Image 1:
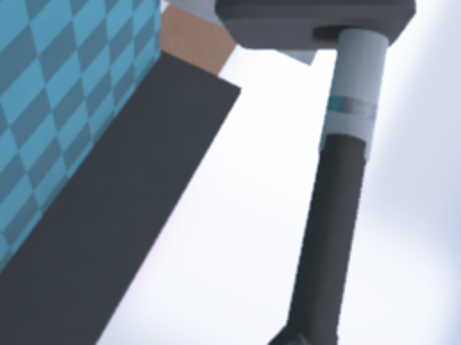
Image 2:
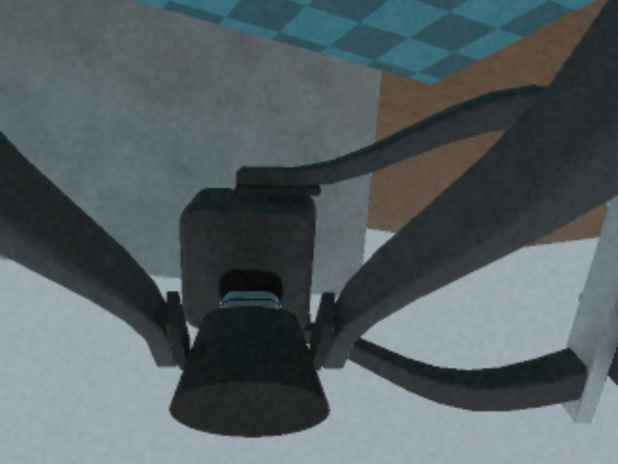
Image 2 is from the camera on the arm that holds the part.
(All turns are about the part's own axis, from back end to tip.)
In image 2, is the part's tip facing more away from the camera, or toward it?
Away
